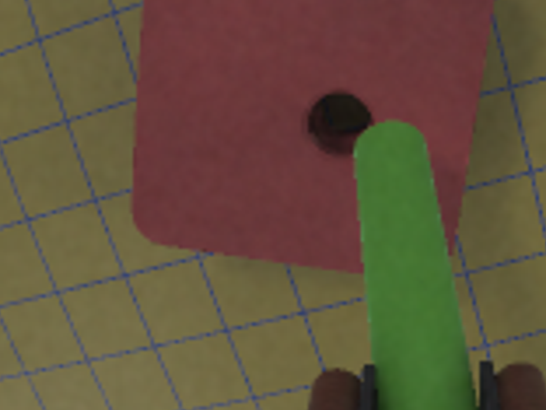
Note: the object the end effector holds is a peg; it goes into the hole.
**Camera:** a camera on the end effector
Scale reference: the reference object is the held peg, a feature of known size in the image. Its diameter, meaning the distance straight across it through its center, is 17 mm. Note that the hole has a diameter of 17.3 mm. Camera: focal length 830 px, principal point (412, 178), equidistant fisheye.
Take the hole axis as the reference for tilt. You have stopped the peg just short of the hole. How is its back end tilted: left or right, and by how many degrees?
Right, 6.0°
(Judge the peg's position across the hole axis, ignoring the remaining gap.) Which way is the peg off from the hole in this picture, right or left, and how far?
Right, 13.8 mm
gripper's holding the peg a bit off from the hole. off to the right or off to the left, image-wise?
to the right
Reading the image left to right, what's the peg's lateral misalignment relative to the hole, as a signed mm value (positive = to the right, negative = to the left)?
+13.8 mm
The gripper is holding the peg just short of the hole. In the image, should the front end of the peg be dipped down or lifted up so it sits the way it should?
down
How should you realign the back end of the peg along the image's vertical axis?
Tilt it up
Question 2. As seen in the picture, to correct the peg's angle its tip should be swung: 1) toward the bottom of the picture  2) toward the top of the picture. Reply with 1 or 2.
1
